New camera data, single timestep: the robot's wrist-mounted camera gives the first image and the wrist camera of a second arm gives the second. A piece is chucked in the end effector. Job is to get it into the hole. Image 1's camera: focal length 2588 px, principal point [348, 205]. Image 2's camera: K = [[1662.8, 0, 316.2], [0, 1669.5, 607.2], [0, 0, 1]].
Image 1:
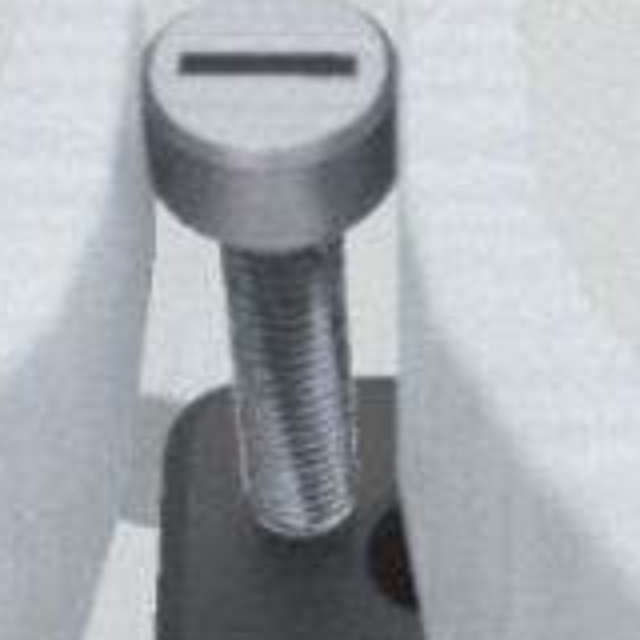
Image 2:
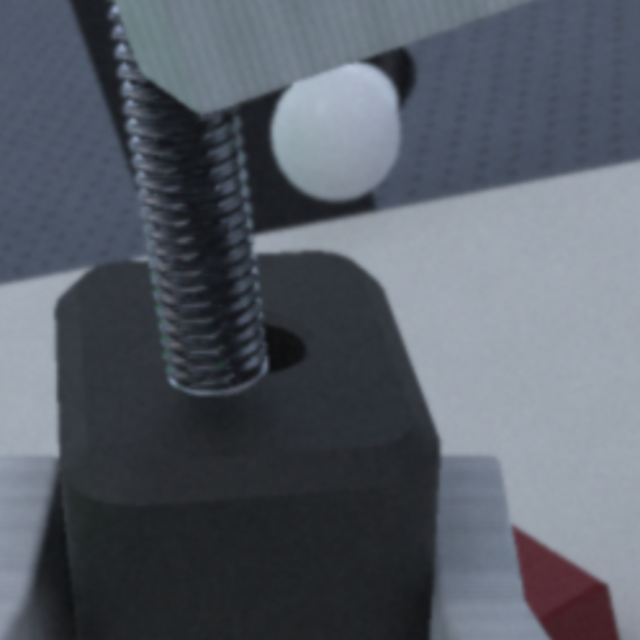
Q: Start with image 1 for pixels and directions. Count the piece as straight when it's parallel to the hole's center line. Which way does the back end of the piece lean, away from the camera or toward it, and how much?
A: Away from the camera, 5 degrees.
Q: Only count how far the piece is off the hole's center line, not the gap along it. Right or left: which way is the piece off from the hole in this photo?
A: It's off to the left.
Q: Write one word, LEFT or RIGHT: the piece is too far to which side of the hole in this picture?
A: LEFT
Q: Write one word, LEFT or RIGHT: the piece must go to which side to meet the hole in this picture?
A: RIGHT
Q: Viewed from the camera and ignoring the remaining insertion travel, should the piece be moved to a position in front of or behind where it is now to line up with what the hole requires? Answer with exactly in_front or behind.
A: in_front
